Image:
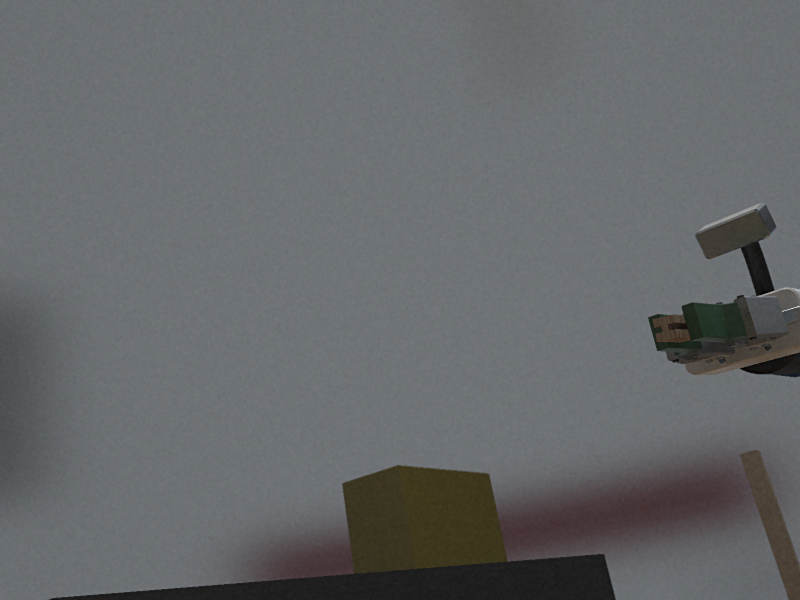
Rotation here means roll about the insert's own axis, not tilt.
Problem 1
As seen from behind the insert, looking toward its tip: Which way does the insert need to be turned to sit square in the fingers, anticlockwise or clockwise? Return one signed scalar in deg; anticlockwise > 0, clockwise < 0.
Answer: -5

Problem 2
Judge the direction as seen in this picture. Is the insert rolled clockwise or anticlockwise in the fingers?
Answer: Clockwise
